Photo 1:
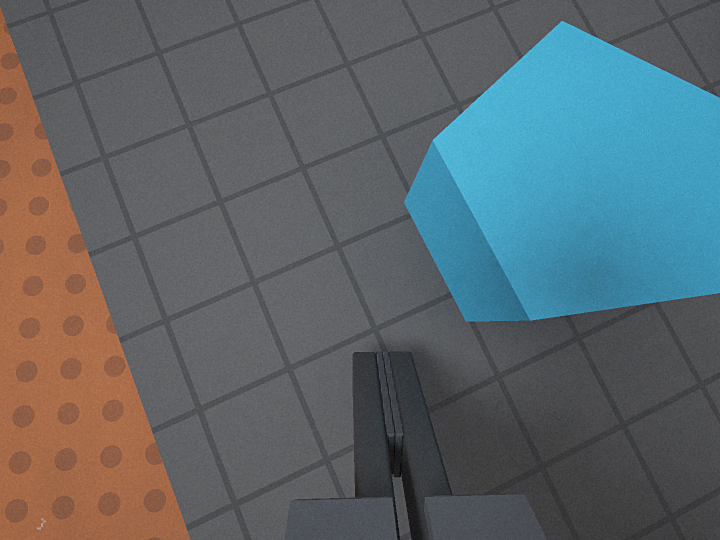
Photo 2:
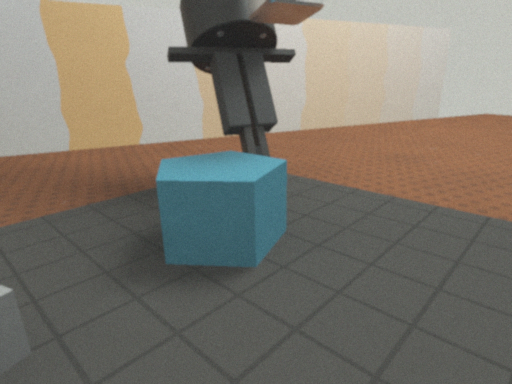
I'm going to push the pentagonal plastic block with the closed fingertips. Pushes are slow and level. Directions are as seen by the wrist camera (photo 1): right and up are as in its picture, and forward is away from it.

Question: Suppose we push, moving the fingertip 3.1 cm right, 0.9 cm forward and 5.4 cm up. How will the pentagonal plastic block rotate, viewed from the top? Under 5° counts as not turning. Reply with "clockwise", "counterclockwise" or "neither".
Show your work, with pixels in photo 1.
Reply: The push goes from [381, 369] to [475, 195].
In photo 1, it goes mostly up.
The center of mass is at [547, 201]. Projected to the push's height, it's at [526, 214].
The push's line passes left of the center of mass.
Pushing up, left of the center of mass, turns it clockwise.
Answer: clockwise

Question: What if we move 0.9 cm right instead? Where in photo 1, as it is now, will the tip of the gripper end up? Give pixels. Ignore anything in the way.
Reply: [411, 369]

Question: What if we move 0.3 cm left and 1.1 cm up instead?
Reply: [370, 333]

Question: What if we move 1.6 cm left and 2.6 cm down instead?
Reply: [326, 455]

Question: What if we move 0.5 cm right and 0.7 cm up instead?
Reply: [397, 346]
